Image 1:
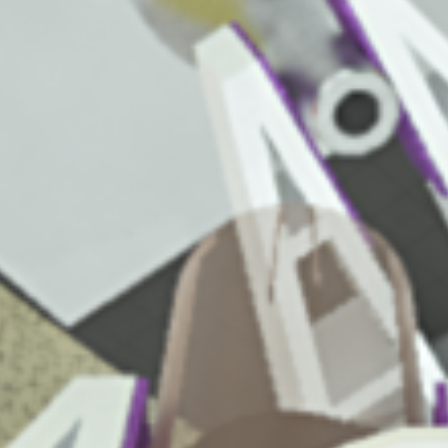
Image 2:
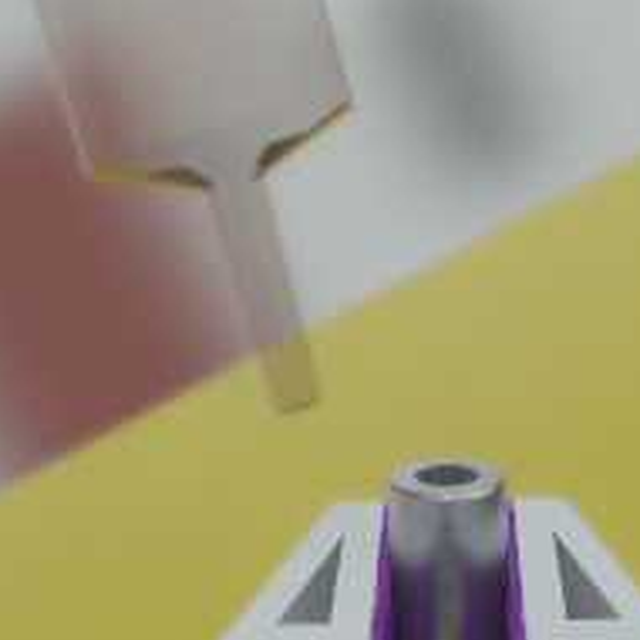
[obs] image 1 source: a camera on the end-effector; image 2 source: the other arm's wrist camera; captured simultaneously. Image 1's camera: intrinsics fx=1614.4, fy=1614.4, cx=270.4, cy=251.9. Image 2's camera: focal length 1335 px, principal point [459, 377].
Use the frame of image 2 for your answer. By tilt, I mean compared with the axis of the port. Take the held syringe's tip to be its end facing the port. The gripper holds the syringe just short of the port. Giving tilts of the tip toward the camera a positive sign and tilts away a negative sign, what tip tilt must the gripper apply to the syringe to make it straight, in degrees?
-10°
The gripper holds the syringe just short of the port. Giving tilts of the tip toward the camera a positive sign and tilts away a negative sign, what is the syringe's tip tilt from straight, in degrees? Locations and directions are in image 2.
+10°
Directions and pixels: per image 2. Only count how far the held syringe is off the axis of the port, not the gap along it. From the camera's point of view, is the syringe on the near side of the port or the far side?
The near side.
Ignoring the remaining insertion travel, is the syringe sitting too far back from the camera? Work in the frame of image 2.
No.
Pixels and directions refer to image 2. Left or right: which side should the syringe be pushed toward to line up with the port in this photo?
right
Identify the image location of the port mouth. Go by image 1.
[357, 113]
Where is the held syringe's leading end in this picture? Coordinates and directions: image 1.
[295, 218]
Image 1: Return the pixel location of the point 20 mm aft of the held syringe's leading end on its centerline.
[293, 312]
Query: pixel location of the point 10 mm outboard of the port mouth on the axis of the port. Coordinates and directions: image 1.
[391, 149]
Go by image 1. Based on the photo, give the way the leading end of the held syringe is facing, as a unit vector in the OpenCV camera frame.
[0.02, -0.41, 0.91]
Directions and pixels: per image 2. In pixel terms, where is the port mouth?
[446, 475]
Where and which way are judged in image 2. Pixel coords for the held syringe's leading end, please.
[299, 407]
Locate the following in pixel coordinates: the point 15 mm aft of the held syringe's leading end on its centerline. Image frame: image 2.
[241, 208]
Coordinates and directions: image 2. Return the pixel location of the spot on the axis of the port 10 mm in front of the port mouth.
[444, 348]
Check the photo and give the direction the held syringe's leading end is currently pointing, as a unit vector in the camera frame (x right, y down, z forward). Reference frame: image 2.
[0.27, 0.96, 0.10]
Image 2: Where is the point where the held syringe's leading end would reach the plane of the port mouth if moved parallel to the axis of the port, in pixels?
[303, 489]
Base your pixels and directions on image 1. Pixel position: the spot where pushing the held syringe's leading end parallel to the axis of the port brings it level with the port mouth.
[277, 193]
